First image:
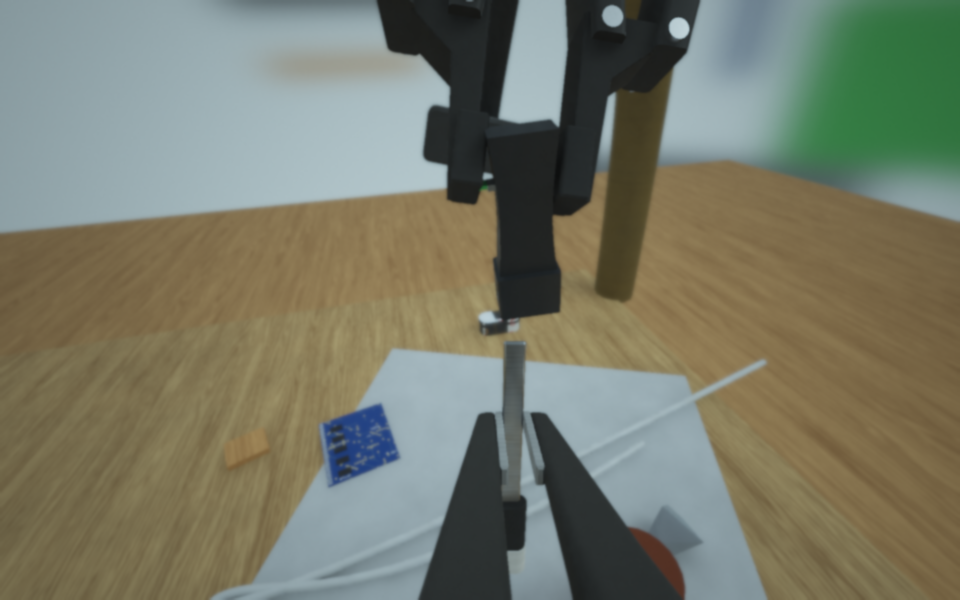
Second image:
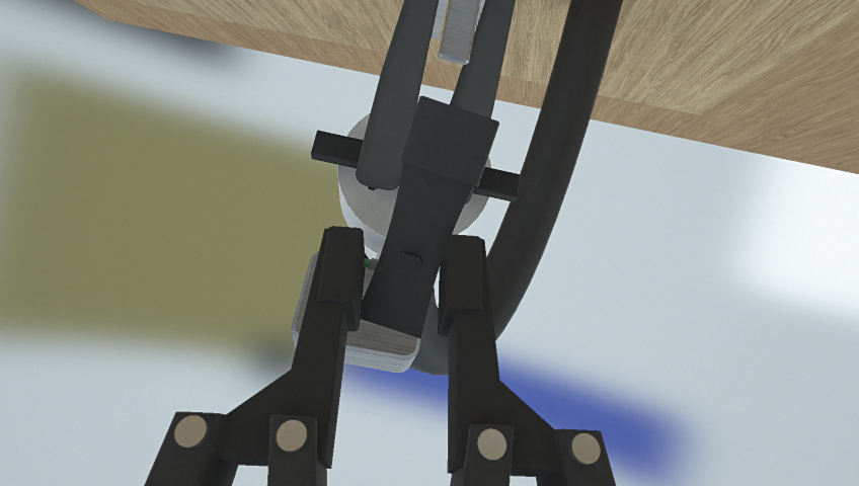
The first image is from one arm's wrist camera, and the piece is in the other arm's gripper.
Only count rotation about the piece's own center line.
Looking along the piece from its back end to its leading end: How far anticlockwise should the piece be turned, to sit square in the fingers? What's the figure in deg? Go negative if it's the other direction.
-5
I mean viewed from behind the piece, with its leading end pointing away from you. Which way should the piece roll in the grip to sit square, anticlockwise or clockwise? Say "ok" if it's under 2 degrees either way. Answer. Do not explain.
Clockwise
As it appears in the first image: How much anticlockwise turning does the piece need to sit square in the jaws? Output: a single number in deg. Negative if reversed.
-5
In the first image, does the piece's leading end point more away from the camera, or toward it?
Away
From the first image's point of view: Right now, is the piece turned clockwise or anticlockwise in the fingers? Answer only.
Anticlockwise
